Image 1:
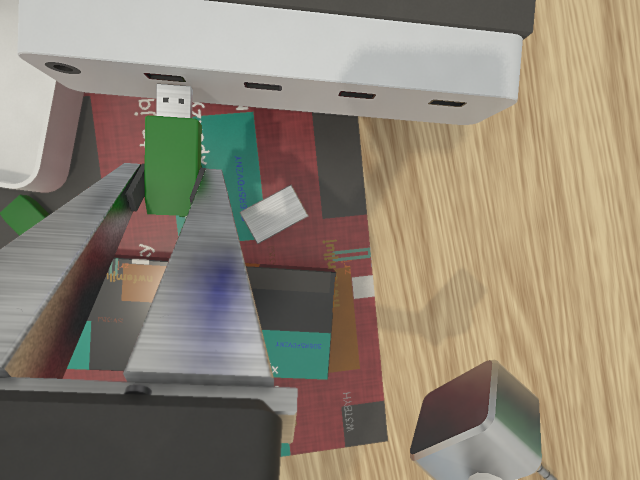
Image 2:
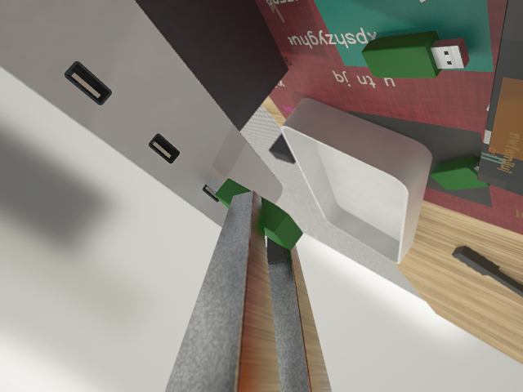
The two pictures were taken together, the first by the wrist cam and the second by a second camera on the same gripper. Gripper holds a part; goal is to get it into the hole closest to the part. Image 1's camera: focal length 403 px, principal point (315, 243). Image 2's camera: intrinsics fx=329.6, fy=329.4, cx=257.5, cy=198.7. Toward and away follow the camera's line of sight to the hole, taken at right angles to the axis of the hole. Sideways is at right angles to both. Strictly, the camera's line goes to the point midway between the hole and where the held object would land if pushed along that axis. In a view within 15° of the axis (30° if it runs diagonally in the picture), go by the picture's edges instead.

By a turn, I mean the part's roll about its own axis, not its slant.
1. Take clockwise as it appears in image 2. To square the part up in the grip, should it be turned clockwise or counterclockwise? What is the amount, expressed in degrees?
counterclockwise, 4.2°

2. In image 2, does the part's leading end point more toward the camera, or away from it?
away
